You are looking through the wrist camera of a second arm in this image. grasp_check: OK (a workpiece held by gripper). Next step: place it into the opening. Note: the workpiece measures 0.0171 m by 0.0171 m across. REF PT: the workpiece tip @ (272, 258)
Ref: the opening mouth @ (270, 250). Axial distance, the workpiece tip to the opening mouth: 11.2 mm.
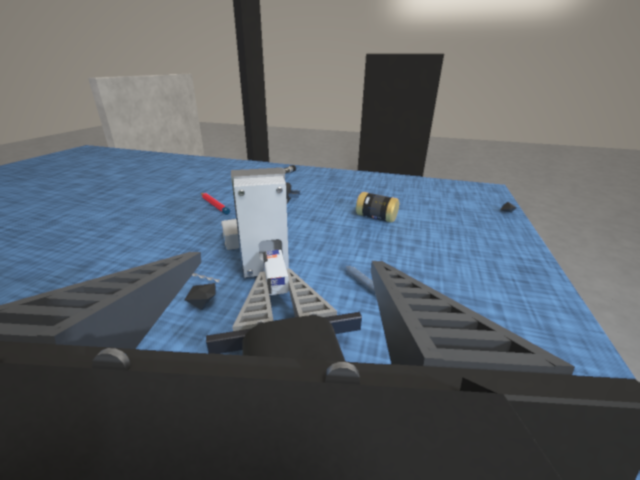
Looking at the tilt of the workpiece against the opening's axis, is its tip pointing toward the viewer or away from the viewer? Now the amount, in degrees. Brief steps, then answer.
If it were straight, the workpiece would be seen about 33° from end-on
It's seen about 33° from end-on
Its tail end leans 33 - 33 = 0°
=> 0 degrees
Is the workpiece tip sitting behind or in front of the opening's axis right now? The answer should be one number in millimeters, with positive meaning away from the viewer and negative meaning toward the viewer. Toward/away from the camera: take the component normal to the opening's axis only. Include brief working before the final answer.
Tip at (272, 258), opening at (270, 250)
Gap along the axis ≈ 11.2 mm
Pushed straight in, it lands at (271, 252)
Its miss has a component of 2.2 px away from the viewer
Scale that way ≈ 0.91 px/mm
Offset = 2.2 / 0.91 = 2.4 mm
=> 2.4
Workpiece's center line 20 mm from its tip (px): (275, 270)
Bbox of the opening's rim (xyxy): [258, 238, 283, 261]
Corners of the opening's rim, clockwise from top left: (258, 241), (282, 238), (283, 258), (259, 261)
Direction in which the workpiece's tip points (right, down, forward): [-0.22, -0.46, 0.86]
